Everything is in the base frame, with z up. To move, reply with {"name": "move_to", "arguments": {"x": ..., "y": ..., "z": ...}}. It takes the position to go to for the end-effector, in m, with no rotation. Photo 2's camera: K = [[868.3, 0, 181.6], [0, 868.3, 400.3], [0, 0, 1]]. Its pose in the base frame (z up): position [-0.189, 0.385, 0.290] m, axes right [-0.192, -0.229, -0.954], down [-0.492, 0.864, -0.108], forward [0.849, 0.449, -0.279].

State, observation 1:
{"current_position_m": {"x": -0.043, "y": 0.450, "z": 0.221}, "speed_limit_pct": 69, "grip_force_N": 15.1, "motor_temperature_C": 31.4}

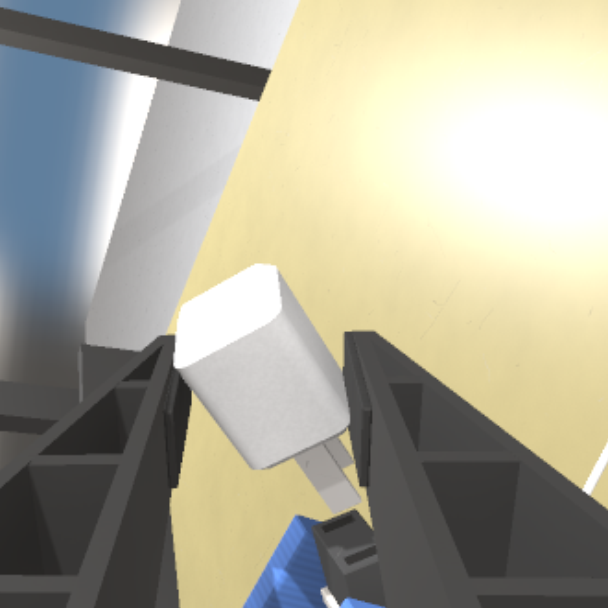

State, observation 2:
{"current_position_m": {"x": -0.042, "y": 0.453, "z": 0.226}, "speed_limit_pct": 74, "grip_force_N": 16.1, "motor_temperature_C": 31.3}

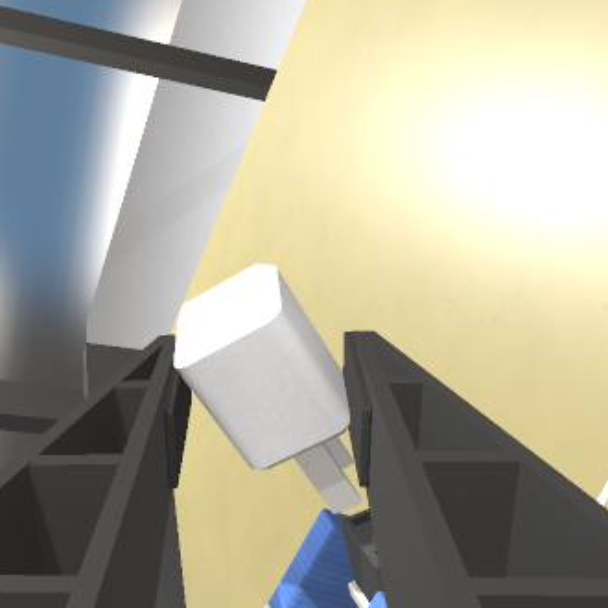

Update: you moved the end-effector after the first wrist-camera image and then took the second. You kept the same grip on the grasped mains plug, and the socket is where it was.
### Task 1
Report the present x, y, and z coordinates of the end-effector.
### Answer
{"x": -0.042, "y": 0.453, "z": 0.226}
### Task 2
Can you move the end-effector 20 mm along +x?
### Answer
{"name": "move_to", "arguments": {"x": -0.022, "y": 0.453, "z": 0.226}}
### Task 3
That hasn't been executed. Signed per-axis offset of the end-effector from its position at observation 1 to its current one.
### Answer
{"x": 0.001, "y": 0.003, "z": 0.005}
